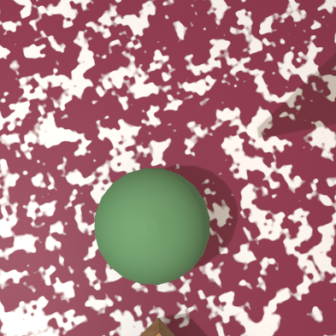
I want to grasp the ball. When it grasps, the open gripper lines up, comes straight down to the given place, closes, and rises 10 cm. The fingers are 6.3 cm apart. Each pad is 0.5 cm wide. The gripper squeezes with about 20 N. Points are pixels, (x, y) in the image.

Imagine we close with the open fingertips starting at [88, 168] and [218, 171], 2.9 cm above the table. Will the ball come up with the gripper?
No
